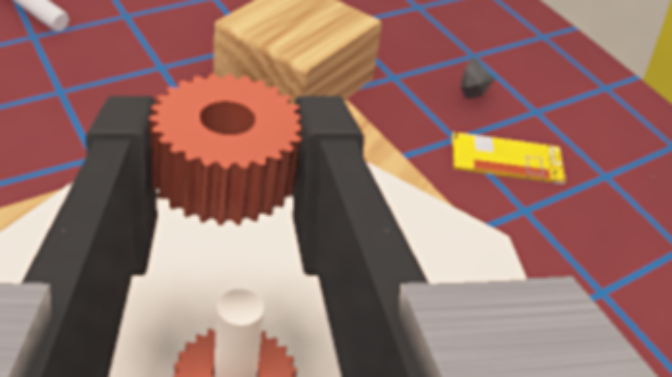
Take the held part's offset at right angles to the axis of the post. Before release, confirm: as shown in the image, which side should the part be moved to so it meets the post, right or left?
Right
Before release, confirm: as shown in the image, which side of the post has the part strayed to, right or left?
Left
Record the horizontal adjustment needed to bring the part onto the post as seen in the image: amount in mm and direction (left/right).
4.0 mm right
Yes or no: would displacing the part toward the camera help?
Yes
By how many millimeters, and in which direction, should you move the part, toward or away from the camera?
9.5 mm toward the camera
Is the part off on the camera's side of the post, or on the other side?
the other side
